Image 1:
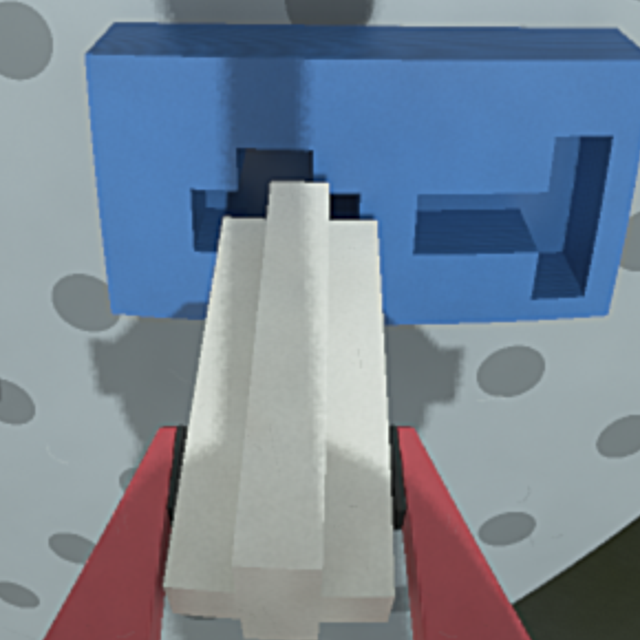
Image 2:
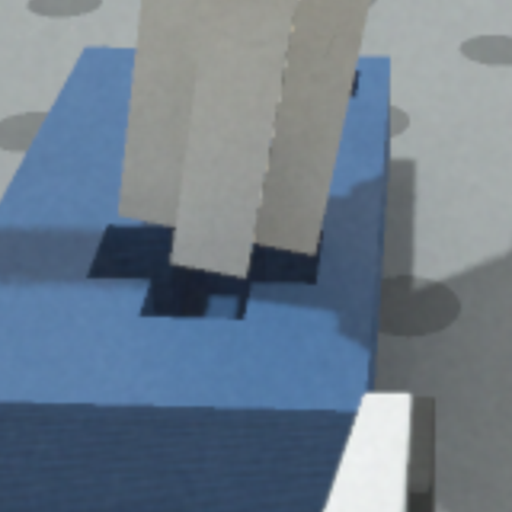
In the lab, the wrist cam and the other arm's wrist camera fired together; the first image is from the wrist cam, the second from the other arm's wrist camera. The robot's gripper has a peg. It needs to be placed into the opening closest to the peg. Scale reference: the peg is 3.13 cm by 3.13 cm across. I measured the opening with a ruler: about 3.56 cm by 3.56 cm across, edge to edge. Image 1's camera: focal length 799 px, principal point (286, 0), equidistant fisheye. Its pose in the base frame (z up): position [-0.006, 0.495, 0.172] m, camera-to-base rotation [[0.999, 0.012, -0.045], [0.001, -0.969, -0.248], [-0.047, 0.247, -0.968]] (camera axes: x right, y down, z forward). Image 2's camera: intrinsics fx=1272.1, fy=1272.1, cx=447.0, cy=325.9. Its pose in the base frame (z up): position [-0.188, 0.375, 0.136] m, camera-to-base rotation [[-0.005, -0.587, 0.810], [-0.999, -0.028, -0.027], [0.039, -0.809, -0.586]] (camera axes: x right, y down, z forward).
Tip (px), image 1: (300, 240)
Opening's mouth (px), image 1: (275, 224)
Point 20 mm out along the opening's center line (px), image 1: (268, 276)
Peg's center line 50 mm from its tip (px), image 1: (289, 441)
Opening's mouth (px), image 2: (208, 253)
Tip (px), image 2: (222, 216)
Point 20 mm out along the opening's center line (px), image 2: (199, 142)
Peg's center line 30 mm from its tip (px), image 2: (250, 48)
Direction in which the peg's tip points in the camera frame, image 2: [-0.24, 0.79, 0.57]
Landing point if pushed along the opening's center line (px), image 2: (223, 236)
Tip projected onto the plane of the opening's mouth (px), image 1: (300, 231)
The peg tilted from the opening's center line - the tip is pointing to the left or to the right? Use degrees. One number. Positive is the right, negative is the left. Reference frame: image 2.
-11.3
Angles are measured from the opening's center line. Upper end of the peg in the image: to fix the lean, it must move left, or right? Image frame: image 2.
left
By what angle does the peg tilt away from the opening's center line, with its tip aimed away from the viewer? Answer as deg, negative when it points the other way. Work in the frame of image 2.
2.2
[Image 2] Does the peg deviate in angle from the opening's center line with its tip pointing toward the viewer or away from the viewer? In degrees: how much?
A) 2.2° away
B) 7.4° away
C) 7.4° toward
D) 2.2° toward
A
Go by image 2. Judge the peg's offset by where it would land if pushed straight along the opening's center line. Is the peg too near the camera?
No
